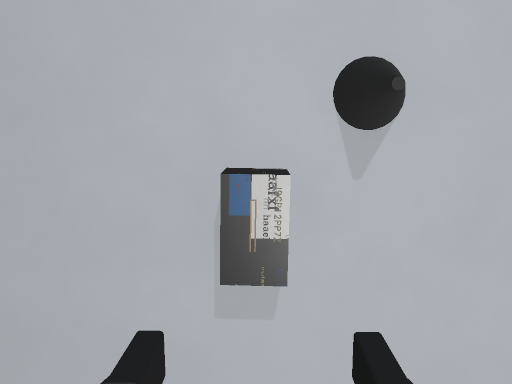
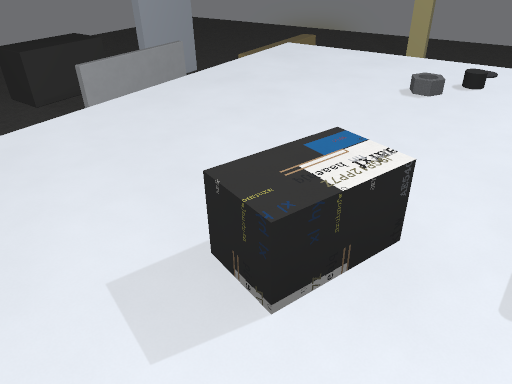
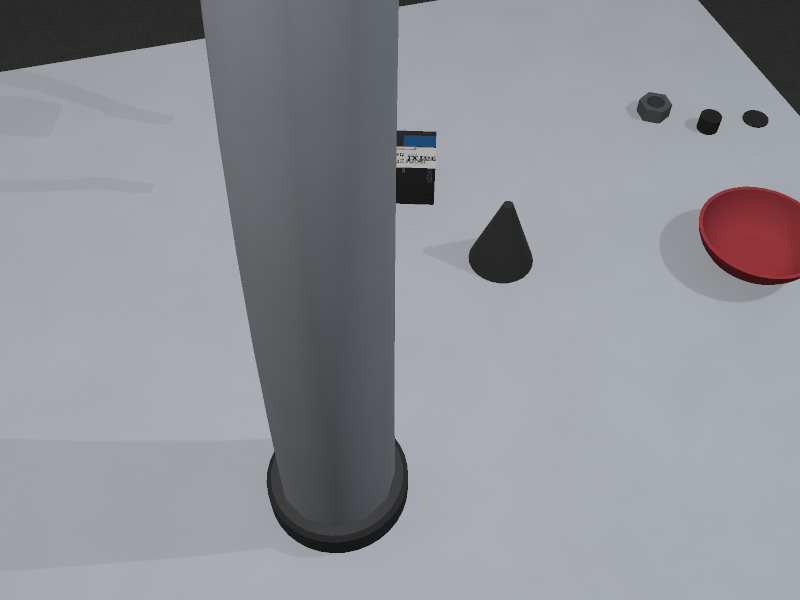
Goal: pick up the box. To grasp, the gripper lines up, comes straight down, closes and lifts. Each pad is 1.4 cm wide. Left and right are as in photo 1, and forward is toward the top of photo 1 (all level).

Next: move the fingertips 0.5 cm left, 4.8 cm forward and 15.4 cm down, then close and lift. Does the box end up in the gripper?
Yes

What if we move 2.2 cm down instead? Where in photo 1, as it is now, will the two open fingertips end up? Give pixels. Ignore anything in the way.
(178, 322) and (339, 323)

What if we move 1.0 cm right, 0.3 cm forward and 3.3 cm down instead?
(208, 302) and (359, 303)
